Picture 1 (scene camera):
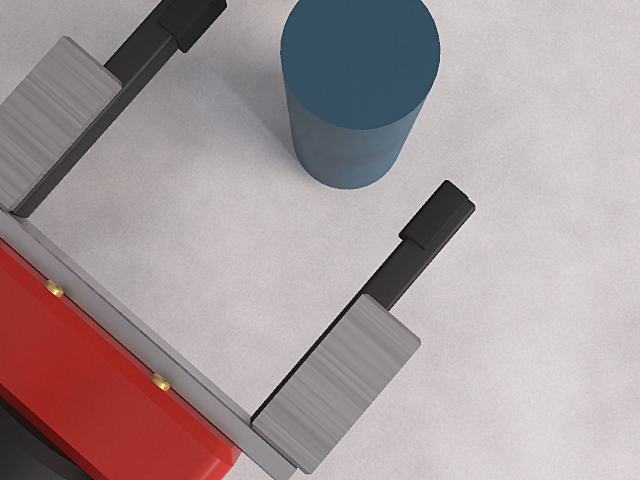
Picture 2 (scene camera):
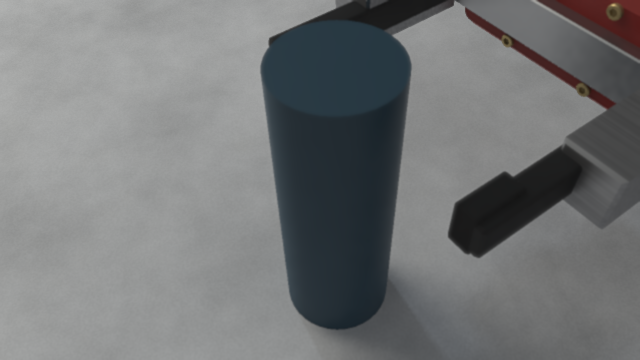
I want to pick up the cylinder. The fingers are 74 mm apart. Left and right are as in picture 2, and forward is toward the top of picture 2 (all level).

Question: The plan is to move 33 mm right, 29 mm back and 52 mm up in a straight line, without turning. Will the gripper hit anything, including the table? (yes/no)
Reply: yes
